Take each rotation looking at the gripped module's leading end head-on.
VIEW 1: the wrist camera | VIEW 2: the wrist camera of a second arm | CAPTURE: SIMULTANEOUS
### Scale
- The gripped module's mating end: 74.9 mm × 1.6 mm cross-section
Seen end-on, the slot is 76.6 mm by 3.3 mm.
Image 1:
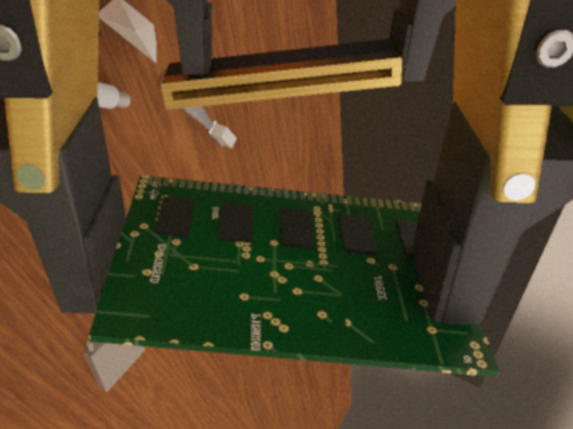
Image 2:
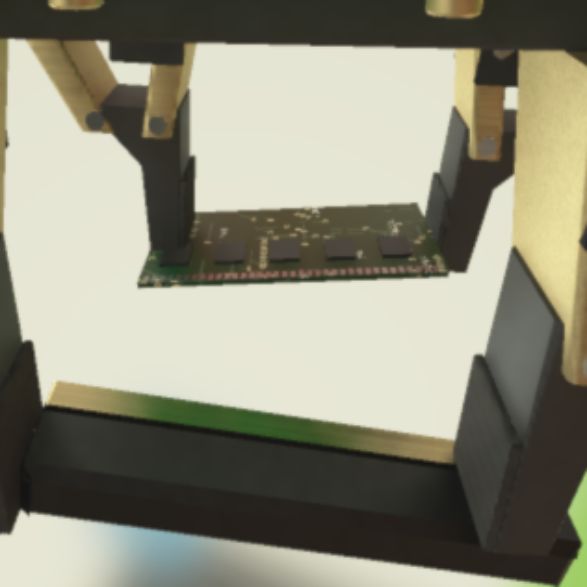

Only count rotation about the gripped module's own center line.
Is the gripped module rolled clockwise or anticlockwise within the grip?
Anticlockwise
